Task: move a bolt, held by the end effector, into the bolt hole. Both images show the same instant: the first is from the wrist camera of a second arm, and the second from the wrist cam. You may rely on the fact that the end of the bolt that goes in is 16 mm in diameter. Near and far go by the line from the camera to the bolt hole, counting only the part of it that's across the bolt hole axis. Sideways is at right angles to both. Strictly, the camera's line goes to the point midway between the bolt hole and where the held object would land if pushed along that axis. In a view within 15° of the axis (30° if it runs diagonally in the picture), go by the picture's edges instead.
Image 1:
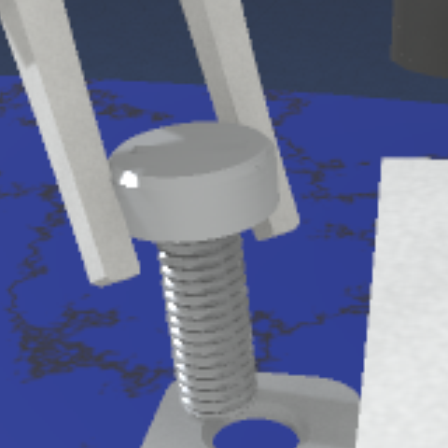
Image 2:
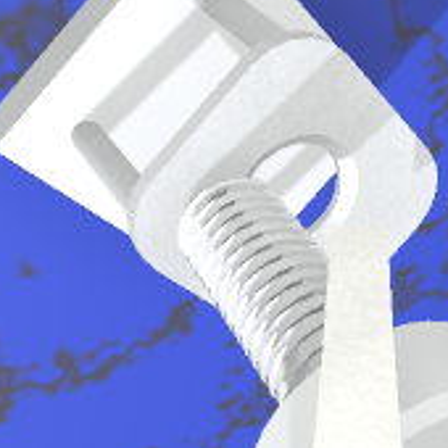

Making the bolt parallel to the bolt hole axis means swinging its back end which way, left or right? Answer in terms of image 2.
right
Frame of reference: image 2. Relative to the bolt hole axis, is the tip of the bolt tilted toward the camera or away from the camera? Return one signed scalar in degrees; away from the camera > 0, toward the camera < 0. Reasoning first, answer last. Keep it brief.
If it were straight, the bolt would be seen about 40° from end-on
It's seen about 42° from end-on
Its back end leans 42 - 40 = 2° away from the camera, so its tip points toward the camera
Final answer: -2
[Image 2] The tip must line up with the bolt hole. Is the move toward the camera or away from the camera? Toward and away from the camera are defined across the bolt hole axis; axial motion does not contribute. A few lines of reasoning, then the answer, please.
Image 2: tip at x=229, y=222, bolt hole at x=297, y=200
Image 1: tip at x=219, y=398, bolt hole at x=255, y=431
Let g be the gap along the axis, d the offset away from image 2's camera, and s the offset to the right in image 2
s ≈ -9.4 mm
In image 2 it looks -4.8 mm out along the axis: 0.67 g + 0.74 d + 0.04 s = -4.8
In image 1 it looks 6.5 mm out along the axis: 0.82 g - 0.55 d - 0.16 s = 6.5
Solving: g = 1.3 mm, d = -7.2 mm
Final answer: away
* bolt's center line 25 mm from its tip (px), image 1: x=204, y=286
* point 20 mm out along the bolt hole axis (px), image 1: x=254, y=340
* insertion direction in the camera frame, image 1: [-0.07, 0.87, 0.50]
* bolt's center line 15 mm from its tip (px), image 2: x=274, y=286
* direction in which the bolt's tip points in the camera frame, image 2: [-0.49, -0.62, 0.61]
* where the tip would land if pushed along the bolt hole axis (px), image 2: x=224, y=218
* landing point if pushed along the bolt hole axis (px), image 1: x=219, y=404
